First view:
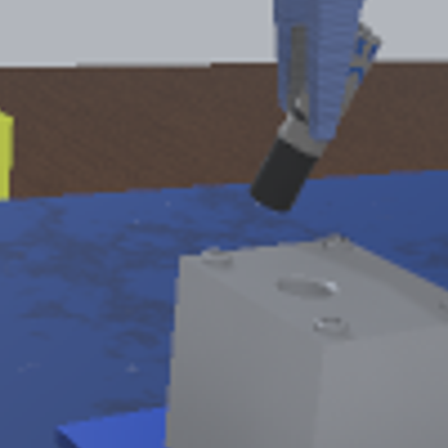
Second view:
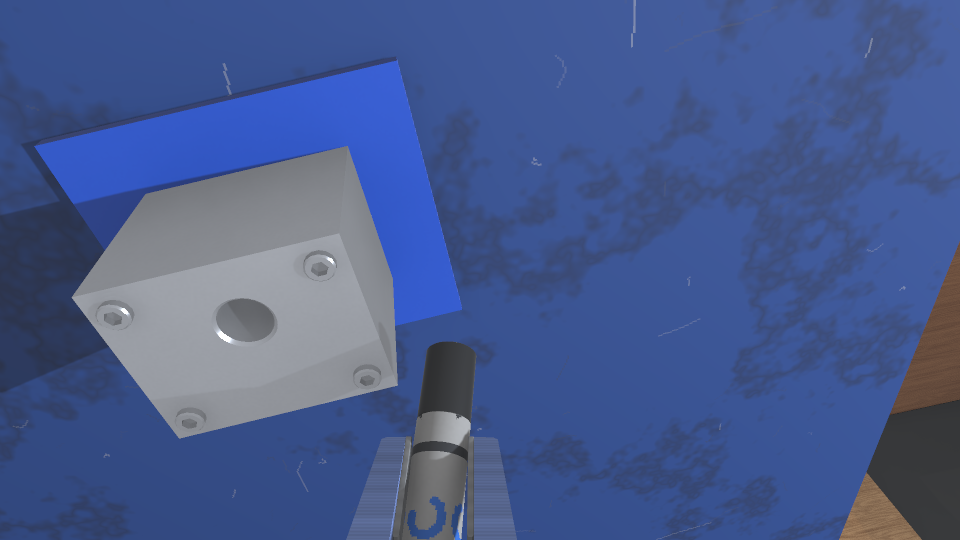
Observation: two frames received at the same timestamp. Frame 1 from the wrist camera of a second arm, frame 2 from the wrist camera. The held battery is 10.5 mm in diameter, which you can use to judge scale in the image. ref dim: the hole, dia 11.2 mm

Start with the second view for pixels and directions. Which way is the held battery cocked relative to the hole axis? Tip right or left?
right
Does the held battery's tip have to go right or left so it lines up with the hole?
left
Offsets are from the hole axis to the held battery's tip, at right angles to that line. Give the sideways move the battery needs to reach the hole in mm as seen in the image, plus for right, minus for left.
-41.8 mm
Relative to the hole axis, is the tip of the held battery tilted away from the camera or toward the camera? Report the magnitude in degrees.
toward, 20°
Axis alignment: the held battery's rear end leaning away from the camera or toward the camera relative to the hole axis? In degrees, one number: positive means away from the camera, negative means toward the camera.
20
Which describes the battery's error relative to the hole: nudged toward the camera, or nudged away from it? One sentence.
It's nudged away from the camera.
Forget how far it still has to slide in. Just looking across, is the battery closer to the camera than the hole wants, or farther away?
farther away
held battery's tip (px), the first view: (268, 201)
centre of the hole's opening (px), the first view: (306, 286)
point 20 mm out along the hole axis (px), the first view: (317, 190)
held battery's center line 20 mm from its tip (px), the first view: (309, 125)
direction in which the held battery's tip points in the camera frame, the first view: [-0.46, 0.84, 0.30]
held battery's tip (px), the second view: (451, 352)
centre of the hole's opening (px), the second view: (245, 323)
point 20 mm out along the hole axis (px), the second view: (223, 396)
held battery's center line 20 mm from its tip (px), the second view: (441, 445)
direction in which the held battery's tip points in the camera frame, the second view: [0.07, -0.79, 0.61]
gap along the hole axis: 5.2 mm
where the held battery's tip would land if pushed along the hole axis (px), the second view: (448, 336)
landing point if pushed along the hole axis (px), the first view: (266, 223)
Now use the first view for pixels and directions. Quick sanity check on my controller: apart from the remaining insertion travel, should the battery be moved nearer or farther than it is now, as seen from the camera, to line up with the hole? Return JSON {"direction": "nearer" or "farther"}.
{"direction": "nearer"}
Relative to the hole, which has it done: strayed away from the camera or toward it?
away
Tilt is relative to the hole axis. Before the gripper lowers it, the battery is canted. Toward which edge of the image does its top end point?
Right
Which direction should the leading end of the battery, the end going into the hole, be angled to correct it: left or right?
right
